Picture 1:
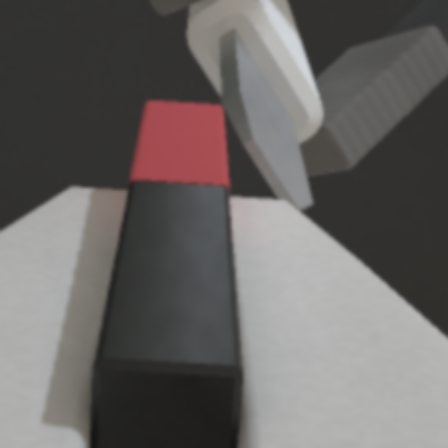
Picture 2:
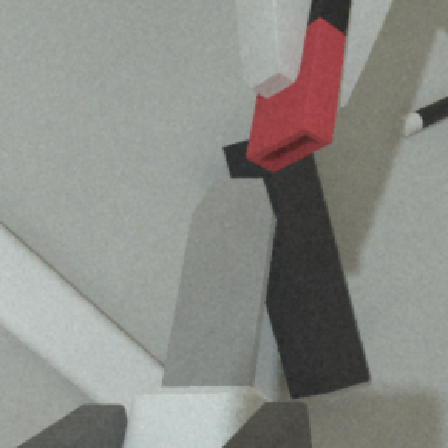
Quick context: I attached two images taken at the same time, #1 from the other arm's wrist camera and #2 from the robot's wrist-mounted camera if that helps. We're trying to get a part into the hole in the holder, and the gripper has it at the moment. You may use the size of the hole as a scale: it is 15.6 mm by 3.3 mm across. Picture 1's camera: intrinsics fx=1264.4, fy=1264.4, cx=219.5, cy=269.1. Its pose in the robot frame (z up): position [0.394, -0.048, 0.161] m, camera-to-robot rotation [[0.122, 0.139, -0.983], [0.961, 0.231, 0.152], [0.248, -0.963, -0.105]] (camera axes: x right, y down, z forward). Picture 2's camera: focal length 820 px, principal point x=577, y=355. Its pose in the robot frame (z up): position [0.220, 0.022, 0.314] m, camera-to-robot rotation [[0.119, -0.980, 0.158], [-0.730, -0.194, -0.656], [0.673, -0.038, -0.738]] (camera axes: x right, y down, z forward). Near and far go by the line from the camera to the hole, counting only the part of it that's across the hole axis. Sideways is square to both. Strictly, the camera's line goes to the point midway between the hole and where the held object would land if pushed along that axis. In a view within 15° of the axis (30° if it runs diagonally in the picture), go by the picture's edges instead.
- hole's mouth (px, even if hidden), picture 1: x=178, y=206
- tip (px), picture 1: x=271, y=176
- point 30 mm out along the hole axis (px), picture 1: x=182, y=131
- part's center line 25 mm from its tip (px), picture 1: x=261, y=113
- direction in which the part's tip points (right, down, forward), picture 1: [0.01, 0.37, -0.93]
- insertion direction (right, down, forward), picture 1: [0.01, 0.33, -0.94]
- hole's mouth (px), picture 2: x=288, y=151
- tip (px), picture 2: x=240, y=180
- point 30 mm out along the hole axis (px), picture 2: x=267, y=286
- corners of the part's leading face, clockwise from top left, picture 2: x=215, y=178, x=262, y=178, x=264, y=181, x=218, y=182
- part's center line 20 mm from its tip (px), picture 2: x=225, y=274
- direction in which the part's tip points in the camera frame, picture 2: [-0.02, -0.93, 0.37]
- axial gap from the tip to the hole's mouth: 11.6 mm
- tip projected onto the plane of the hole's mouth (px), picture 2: x=249, y=128
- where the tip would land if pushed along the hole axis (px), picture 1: x=277, y=210

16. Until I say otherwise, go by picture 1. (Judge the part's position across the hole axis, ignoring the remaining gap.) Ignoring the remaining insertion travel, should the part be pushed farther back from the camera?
No.

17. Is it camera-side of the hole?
No.

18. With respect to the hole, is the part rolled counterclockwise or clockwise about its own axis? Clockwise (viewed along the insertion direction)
clockwise

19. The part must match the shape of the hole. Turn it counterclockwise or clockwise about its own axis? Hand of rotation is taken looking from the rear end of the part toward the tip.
counterclockwise

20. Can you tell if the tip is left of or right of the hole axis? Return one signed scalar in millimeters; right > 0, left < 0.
9.0

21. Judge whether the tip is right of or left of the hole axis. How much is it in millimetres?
9.0 mm right

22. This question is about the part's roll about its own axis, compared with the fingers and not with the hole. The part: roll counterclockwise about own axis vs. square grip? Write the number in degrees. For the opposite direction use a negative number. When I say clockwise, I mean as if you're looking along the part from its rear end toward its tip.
0.0

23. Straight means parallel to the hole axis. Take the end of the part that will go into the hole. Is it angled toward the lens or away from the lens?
Away from the lens

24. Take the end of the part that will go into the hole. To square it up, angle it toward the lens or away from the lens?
Toward the lens

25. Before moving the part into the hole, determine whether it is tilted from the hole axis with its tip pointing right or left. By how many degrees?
0.6 degrees left

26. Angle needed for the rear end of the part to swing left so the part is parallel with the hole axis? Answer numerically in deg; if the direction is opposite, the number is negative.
0.6

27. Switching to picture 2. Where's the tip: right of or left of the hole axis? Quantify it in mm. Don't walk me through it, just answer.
7.7 mm left

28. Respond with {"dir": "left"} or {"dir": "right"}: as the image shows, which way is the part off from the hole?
{"dir": "left"}
